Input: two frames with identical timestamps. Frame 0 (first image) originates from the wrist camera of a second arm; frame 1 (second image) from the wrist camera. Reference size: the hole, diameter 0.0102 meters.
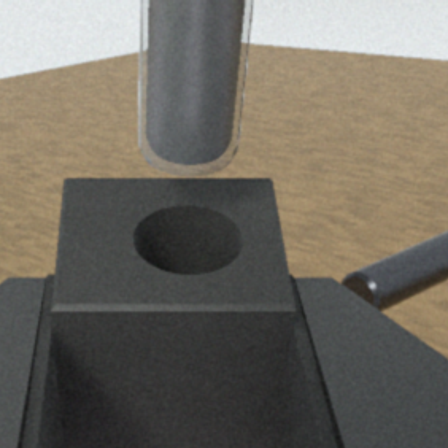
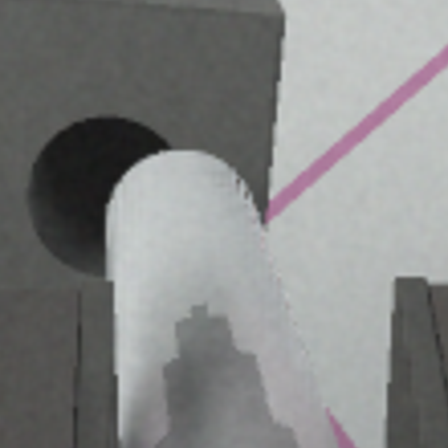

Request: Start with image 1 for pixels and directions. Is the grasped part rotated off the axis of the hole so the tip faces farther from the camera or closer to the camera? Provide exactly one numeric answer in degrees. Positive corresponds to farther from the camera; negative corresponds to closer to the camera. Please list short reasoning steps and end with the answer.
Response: Tip at (187, 152)
10 mm back along its center line: (194, 44)
If it were straight, that would be at (193, 46)
The difference has a component of 2.0 px farther from the camera
At about 5.81 px/mm, that's 2.0 / 5.81 = 0.3 mm
Its rear end leans asin(0.3 / 10) = 2° that way, so its tip points closer to the camera
Answer: -2

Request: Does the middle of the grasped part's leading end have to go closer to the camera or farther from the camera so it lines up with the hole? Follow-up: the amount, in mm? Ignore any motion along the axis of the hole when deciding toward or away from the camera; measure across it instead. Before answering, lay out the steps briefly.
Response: Tip at (187, 152), hole at (187, 238)
Gap along the axis ≈ 6.3 mm
Pushed straight in, it lands at (185, 209)
Its miss has a component of 29.5 px farther from the camera
Scale that way ≈ 6.53 px/mm
Offset = 29.5 / 6.53 = 4.5 mm
Answer: closer, 4.5 mm

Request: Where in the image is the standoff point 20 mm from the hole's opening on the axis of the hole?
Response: (199, 28)

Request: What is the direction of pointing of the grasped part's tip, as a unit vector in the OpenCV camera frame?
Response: [-0.01, 0.70, 0.71]

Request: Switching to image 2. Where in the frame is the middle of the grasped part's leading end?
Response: (181, 222)

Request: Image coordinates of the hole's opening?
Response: (108, 197)

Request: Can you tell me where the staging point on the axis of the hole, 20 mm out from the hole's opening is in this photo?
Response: (100, 267)

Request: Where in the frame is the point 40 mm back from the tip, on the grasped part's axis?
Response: (218, 416)

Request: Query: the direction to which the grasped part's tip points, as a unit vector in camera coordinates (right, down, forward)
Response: [-0.06, -0.35, 0.93]

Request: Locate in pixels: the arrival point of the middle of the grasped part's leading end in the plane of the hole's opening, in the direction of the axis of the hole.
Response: (180, 202)

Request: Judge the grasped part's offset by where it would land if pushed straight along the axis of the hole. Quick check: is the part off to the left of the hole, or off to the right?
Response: It's off to the right.

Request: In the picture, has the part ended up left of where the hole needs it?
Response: No
